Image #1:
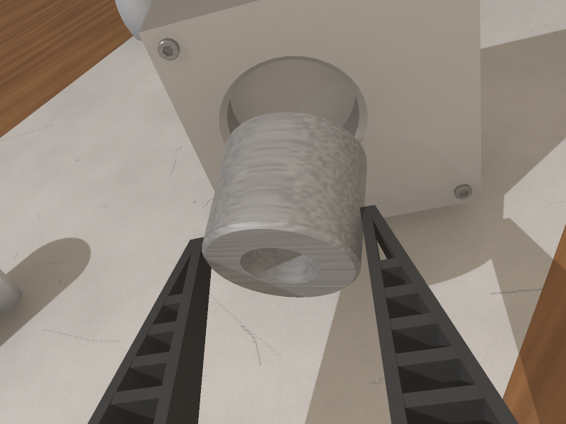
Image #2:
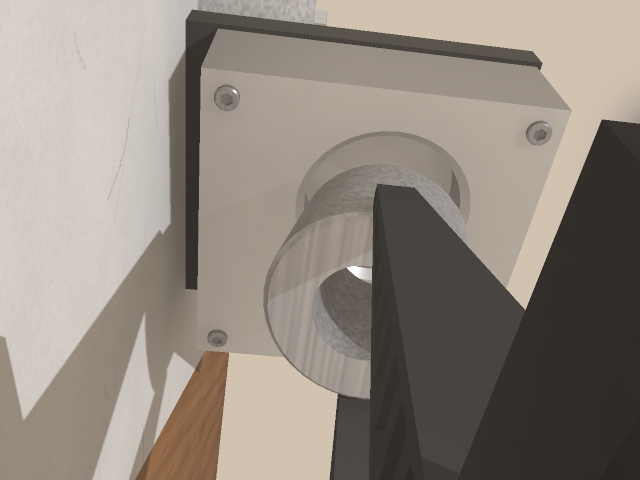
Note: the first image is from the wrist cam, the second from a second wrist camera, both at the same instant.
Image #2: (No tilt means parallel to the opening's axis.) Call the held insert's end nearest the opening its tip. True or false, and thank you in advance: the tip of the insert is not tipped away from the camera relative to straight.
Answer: False
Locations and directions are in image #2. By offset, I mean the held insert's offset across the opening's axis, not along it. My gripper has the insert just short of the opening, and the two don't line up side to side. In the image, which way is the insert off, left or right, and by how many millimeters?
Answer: Left, 1.4 mm
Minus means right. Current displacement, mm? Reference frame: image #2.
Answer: 1.4 mm
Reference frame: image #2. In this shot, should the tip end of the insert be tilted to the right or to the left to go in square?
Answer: It should be tilted to the left.
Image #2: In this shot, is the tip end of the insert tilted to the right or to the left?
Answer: It's tilted to the right.
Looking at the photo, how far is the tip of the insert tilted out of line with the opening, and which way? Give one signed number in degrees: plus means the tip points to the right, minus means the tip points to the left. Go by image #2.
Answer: 8°
